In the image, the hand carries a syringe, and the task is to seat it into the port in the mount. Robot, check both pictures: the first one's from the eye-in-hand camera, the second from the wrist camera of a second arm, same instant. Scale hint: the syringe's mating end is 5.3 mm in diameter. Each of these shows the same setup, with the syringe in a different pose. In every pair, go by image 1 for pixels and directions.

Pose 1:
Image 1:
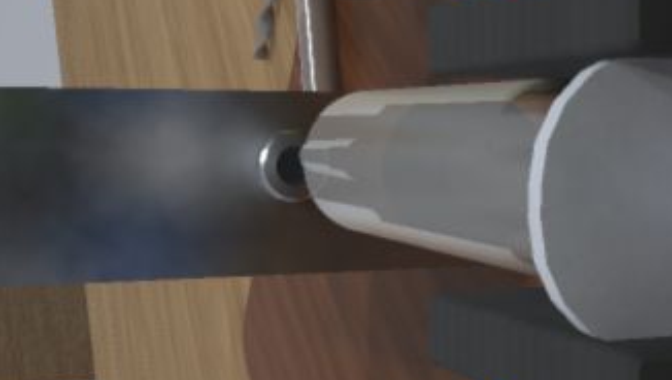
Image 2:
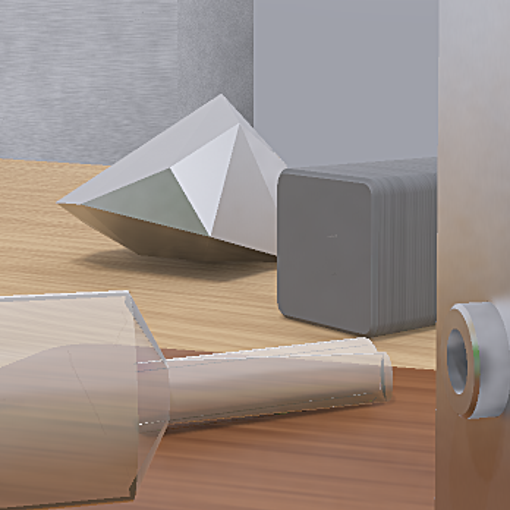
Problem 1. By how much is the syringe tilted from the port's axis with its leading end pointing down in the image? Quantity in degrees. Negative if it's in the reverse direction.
-1

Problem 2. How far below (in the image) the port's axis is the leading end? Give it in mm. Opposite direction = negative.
-1.6

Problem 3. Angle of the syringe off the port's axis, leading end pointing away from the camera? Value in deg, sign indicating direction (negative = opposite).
0

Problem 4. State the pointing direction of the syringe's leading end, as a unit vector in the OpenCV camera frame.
[-0.37, -0.01, 0.93]

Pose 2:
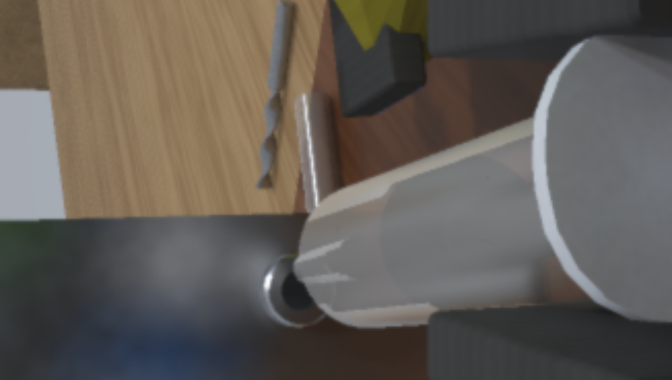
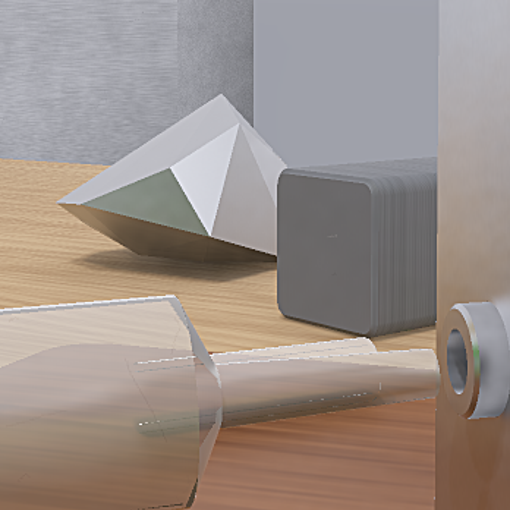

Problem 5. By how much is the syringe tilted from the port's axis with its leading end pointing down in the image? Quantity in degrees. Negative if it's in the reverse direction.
3

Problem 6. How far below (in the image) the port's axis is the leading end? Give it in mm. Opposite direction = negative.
-3.0

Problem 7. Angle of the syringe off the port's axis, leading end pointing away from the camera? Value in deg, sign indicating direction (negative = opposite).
-1

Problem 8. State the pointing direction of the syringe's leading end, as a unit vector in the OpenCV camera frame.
[-0.38, 0.17, 0.91]

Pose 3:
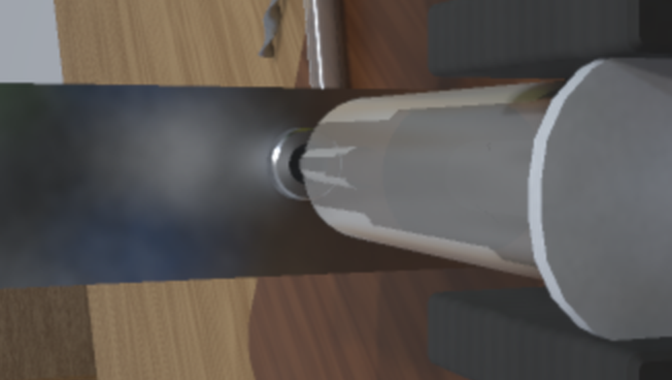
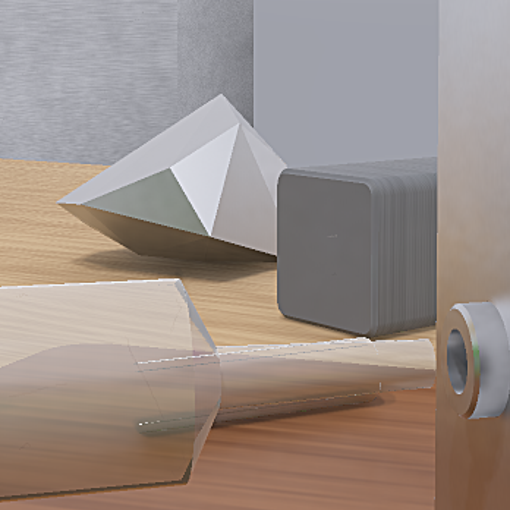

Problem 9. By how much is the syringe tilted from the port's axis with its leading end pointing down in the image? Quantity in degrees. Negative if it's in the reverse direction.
0

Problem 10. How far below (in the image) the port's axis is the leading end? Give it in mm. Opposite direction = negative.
0.0

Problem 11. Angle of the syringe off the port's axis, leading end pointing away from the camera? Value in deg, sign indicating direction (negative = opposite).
0

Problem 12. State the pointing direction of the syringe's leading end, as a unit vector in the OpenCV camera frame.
[-0.37, 0.00, 0.93]

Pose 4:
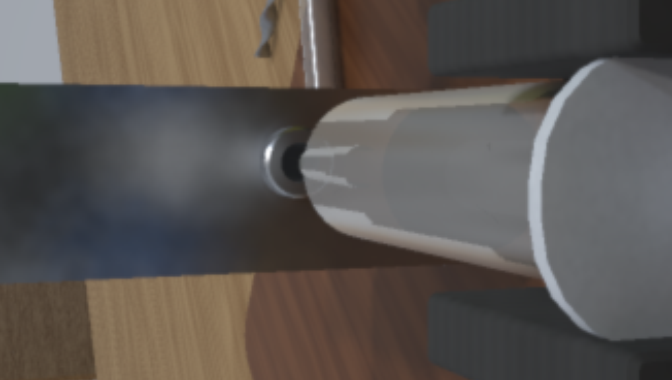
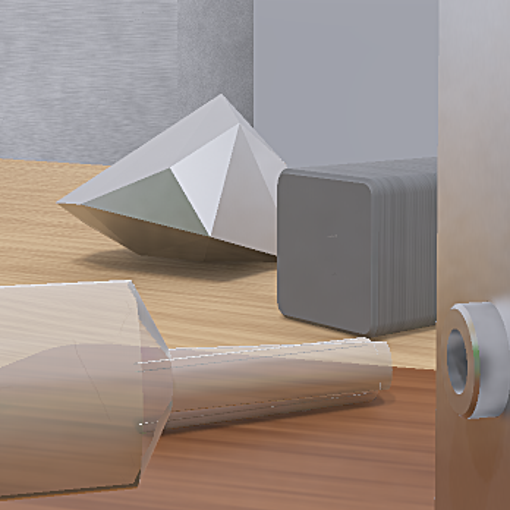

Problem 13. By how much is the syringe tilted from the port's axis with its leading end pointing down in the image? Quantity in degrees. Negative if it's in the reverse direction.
0

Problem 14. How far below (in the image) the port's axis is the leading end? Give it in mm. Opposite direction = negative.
0.0

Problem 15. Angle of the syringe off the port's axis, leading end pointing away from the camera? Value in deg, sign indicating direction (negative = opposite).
0

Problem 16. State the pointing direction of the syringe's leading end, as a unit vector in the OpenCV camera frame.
[-0.37, 0.00, 0.93]

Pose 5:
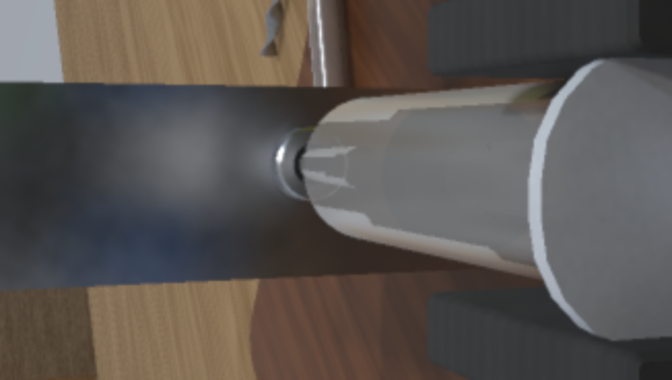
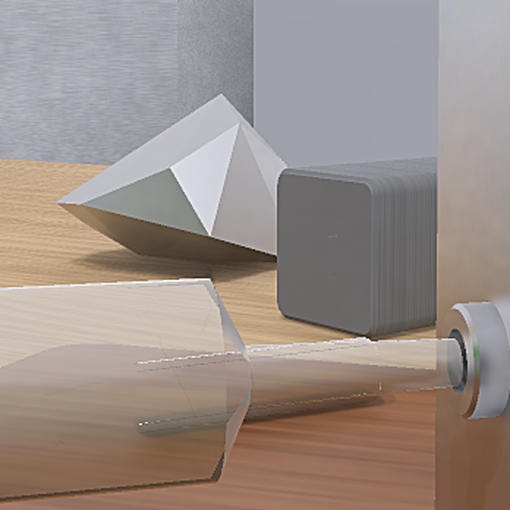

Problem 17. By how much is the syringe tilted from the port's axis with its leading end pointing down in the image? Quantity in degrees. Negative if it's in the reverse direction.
0

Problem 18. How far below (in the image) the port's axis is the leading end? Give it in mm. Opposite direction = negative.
0.0

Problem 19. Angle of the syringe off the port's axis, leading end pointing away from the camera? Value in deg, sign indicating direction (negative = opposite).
0

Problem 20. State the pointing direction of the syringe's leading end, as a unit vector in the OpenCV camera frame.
[-0.37, 0.00, 0.93]

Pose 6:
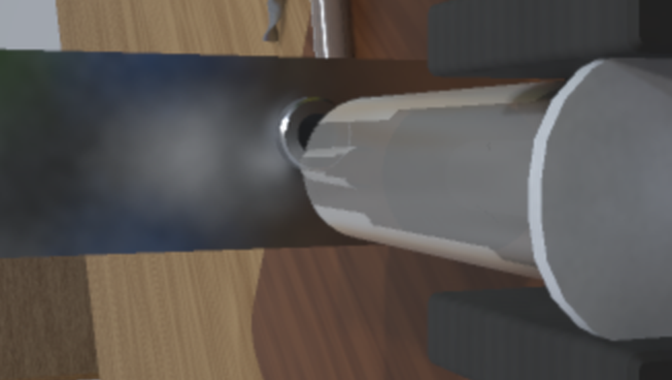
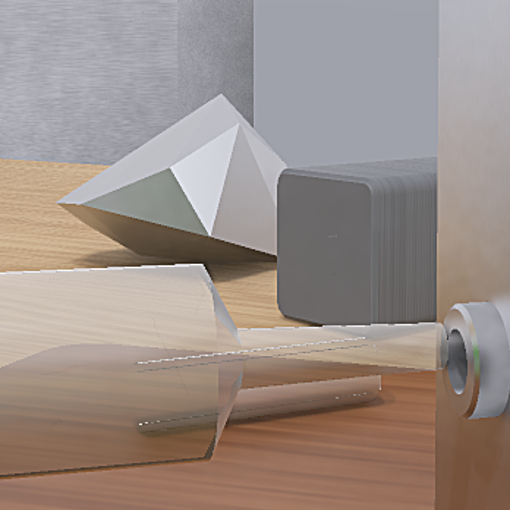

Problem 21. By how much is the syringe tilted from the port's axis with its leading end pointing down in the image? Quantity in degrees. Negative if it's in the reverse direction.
0

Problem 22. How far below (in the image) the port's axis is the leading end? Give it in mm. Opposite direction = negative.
4.2

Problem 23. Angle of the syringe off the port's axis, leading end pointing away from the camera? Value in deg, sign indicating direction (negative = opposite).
0

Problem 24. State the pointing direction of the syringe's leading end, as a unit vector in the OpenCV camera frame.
[-0.37, 0.00, 0.93]
